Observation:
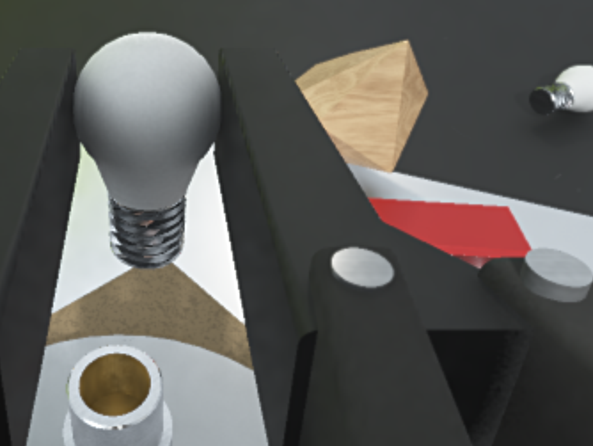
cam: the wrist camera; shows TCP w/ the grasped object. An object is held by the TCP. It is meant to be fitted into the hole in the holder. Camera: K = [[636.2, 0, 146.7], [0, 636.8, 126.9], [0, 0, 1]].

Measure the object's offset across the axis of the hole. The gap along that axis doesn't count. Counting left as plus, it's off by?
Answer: -7.5 mm
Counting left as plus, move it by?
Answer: 7.5 mm
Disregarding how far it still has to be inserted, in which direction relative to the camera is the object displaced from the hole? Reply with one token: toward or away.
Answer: away
